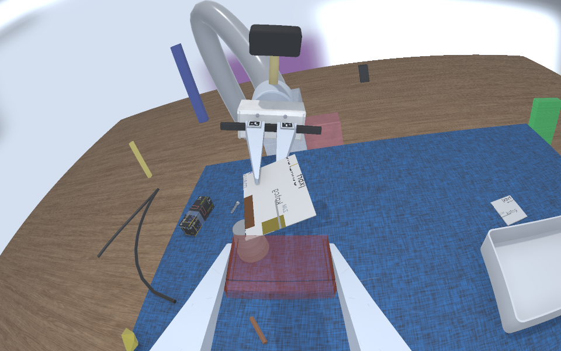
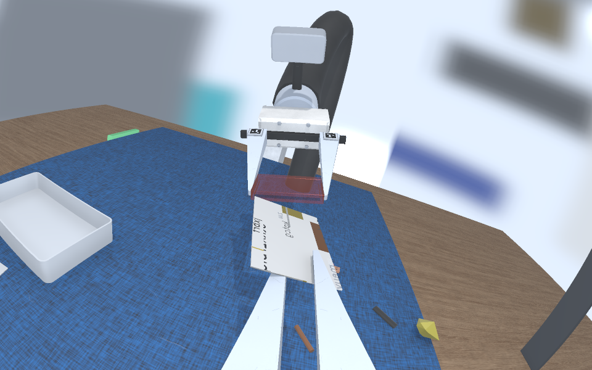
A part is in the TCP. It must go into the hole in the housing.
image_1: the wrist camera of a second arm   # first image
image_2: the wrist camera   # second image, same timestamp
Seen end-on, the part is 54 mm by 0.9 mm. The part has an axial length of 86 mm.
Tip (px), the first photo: (280, 228)
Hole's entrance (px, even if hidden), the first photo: (280, 239)
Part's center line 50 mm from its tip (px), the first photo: (272, 186)
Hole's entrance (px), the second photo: (287, 197)
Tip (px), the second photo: (286, 207)
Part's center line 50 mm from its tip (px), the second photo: (292, 242)
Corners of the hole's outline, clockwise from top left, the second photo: (253, 194), (320, 198), (320, 201), (253, 197)
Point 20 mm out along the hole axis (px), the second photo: (285, 208)
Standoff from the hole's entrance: 13 mm
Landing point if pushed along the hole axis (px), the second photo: (287, 200)
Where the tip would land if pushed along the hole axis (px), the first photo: (280, 242)
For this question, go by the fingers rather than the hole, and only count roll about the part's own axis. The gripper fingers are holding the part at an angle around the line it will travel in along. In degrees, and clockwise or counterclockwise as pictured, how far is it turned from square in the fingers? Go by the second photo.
24.3 degrees, clockwise
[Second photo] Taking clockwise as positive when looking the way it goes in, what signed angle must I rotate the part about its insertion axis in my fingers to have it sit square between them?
-24.3°
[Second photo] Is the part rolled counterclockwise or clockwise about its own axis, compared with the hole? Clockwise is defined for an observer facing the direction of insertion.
Clockwise
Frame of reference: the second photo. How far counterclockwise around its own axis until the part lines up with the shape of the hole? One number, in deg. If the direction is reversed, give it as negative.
+21.0
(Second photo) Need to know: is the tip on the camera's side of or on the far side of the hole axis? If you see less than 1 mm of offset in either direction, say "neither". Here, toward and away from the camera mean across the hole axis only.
Far side
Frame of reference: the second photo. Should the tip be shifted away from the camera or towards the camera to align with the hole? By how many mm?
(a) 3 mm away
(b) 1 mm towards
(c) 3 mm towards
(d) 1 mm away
c
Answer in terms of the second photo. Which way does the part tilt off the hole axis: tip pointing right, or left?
Left
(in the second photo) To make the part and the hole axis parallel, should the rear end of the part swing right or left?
Left
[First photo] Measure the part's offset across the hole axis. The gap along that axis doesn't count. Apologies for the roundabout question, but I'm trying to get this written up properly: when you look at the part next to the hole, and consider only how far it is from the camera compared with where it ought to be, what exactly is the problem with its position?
It's too far from the camera
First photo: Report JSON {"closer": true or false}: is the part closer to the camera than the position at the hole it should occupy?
{"closer": false}
